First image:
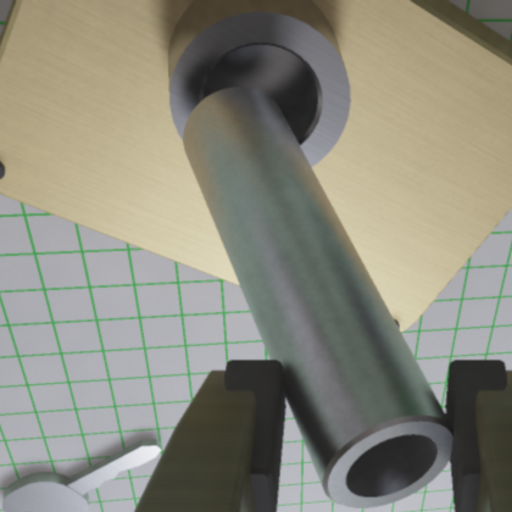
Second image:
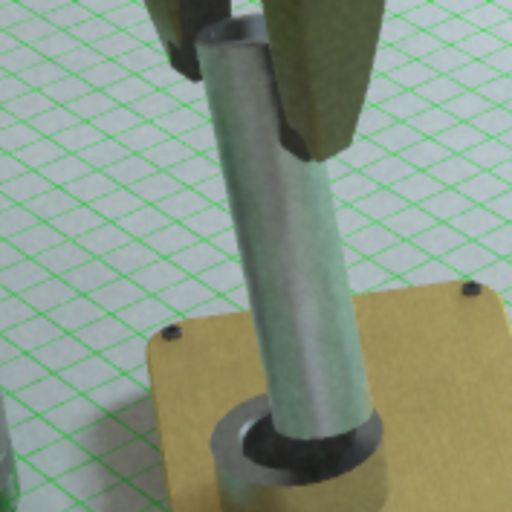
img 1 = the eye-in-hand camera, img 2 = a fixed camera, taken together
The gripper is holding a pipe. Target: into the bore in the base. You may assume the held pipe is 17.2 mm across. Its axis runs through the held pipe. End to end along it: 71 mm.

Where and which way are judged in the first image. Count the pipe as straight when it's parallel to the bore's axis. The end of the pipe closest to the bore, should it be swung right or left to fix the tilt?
It should be swung right.

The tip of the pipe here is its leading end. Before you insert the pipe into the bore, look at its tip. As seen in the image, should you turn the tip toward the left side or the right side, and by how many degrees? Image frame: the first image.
The right side, 11 degrees

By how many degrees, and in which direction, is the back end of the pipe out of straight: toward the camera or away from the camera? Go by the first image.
4°, away from the camera

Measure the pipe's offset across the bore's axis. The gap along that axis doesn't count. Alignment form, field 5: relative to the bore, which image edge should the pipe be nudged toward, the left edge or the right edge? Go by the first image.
Right edge

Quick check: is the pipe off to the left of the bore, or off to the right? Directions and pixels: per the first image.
It's off to the left.

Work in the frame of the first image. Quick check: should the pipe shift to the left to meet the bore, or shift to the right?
It should shift to the right.

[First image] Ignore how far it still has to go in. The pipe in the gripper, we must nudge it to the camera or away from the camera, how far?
To the camera, 2 mm.
